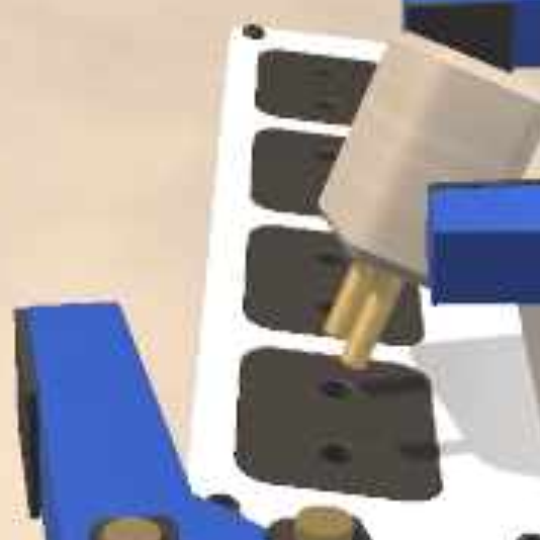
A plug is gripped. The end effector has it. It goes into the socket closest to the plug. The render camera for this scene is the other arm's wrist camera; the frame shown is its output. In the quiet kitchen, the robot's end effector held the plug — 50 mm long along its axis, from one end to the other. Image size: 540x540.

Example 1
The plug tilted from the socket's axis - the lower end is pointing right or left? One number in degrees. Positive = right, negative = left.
-13
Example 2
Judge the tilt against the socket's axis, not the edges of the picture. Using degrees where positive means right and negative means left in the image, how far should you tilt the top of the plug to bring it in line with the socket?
-13°
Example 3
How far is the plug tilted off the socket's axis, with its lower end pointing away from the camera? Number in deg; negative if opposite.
-20
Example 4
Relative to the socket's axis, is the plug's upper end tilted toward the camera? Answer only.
no
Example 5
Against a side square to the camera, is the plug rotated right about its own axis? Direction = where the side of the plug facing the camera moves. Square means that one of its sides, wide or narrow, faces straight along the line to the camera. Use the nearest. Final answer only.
yes
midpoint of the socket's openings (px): (337, 419)
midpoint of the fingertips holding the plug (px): (416, 127)
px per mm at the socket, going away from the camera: 3.3
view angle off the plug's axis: 80°
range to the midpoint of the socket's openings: 28.6 cm
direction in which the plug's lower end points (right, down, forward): [-0.38, 0.90, 0.21]
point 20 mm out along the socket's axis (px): (357, 314)
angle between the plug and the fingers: 64°
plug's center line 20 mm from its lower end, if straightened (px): (362, 240)
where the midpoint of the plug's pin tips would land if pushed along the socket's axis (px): (329, 416)
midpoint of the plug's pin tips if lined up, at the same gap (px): (349, 353)
